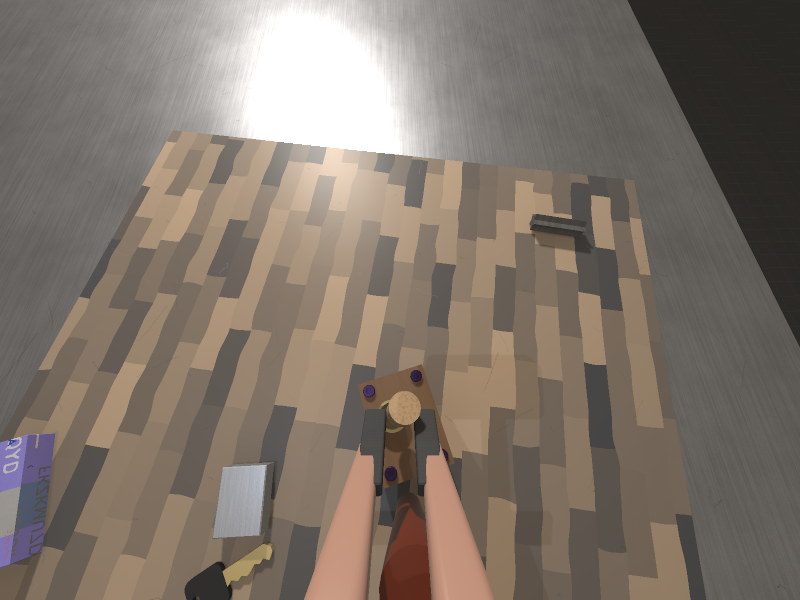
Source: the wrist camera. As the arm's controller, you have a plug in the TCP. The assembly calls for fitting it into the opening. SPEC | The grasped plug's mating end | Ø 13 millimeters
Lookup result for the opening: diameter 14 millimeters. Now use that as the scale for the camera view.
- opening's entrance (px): (392, 415)
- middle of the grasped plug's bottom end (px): (395, 416)
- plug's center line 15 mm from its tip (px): (400, 412)
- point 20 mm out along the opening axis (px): (391, 416)
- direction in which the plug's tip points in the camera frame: [-0.14, 0.47, 0.87]
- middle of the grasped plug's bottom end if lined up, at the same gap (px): (391, 416)
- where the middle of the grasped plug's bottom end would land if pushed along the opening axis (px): (396, 416)

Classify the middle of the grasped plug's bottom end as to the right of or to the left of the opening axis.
right

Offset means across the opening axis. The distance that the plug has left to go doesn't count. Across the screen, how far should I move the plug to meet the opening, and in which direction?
2.2 mm to the left

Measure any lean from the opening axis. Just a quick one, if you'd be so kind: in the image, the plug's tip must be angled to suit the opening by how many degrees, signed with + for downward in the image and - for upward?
-8°

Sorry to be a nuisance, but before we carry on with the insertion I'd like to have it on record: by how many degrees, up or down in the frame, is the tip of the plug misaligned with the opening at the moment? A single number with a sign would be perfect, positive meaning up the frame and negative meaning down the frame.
-8°

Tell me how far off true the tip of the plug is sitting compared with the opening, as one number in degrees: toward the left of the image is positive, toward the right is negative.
8°
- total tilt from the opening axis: 11°
